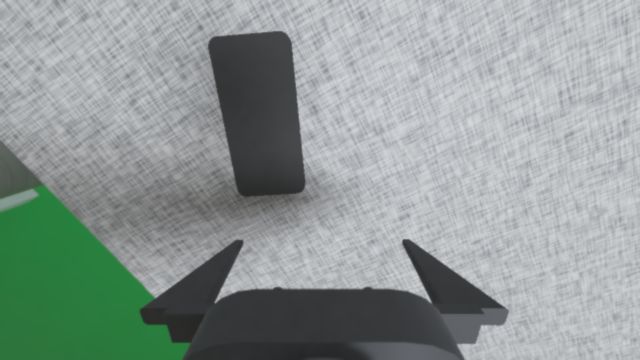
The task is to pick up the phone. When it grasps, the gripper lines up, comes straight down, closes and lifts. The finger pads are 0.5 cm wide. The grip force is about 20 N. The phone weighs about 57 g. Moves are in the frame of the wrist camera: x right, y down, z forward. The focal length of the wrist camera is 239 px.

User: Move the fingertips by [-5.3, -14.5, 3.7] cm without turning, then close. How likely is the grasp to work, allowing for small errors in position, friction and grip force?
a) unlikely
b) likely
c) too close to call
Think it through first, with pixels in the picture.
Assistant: Open fingertips: [191, 48] and [319, 47]
Their height above the table: 0.4 cm
Way in: clear.
The fingers overlap it by 0.4 cm from their tips.
Width at the pads: 6.4 cm
Once gripped, the pads press on it head-on.
Weight: about 57 g
Center of mass: [262, 122], 5.8 cm horizontally from the middle of where it's gripped
The pads can hold that.
Answer: b

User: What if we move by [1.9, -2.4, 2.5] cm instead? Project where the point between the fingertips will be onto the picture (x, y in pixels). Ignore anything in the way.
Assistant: [348, 200]

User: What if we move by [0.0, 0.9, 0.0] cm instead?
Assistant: [322, 254]
